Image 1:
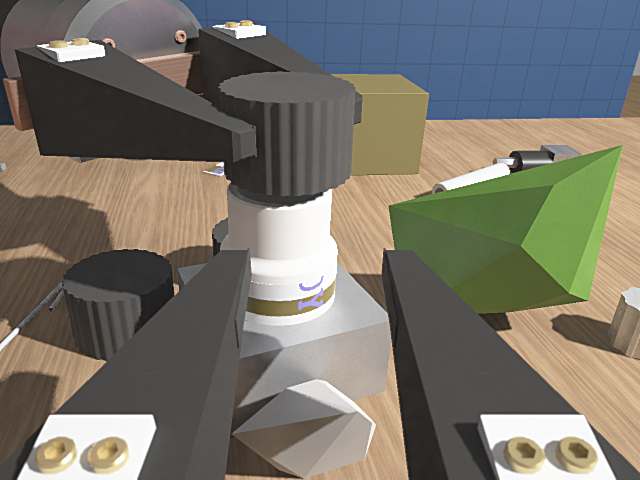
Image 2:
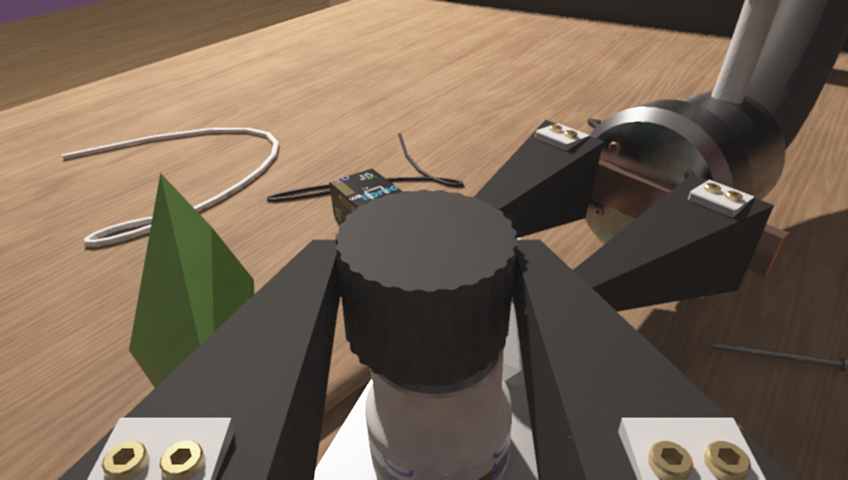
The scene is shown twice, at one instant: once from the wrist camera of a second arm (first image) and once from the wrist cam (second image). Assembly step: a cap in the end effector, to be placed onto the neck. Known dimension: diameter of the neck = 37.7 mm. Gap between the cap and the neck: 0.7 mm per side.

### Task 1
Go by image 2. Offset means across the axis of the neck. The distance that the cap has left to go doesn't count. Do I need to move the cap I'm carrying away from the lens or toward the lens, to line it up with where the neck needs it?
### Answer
I need to move it toward the lens.
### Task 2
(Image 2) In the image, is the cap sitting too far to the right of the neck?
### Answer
No
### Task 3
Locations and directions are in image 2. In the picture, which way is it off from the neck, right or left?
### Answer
left
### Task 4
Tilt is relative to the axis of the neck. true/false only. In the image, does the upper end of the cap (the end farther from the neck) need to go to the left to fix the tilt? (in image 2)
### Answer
true
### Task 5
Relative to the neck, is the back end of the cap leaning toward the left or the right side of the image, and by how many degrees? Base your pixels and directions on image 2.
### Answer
Toward the right side, 2 degrees
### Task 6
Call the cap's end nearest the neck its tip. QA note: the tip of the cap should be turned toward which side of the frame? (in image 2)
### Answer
Right
